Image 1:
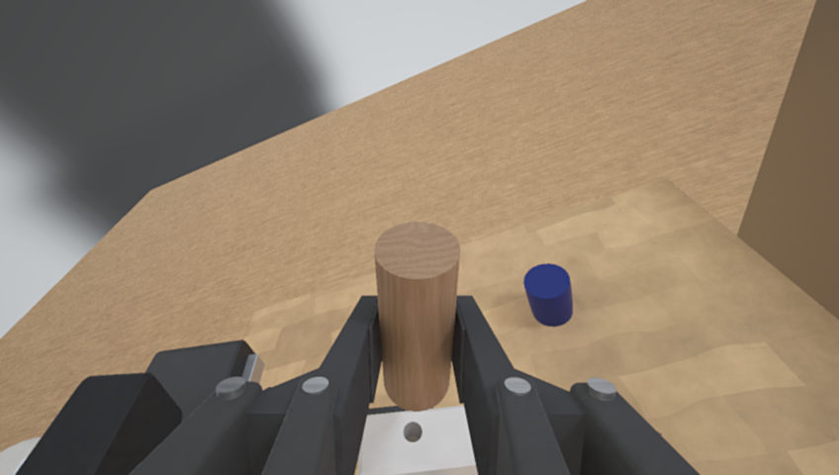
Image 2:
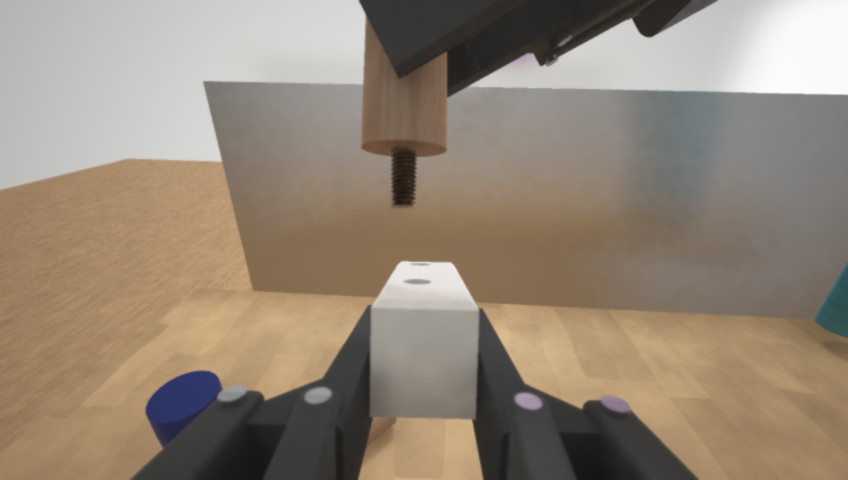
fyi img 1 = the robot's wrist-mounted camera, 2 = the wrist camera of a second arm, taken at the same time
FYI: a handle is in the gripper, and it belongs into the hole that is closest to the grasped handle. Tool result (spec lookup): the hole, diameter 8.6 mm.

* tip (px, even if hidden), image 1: (416, 398)
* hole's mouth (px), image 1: (412, 431)
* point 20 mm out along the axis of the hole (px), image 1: (412, 412)
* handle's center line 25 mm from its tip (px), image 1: (416, 366)
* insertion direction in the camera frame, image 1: [-0.01, 0.77, 0.64]
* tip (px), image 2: (403, 208)
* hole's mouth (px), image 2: (417, 281)
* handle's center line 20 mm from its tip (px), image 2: (404, 140)
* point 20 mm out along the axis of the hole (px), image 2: (418, 214)
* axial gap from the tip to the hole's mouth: 21.8 mm
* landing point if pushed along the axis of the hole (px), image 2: (401, 279)
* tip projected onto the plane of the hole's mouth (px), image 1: (416, 420)

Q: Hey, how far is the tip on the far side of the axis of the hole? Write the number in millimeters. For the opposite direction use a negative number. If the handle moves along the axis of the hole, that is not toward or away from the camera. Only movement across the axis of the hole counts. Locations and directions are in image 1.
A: 4.9

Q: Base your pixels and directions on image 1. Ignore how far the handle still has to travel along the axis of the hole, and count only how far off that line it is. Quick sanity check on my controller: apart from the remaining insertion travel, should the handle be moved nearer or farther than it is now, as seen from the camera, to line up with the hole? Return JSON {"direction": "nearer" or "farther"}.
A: {"direction": "nearer"}

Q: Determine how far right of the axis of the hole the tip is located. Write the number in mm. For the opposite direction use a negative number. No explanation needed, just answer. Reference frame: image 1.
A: 1.7

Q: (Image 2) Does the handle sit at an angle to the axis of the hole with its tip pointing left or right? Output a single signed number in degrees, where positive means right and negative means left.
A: 0

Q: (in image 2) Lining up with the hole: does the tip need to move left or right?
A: right

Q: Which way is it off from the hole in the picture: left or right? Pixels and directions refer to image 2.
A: Left
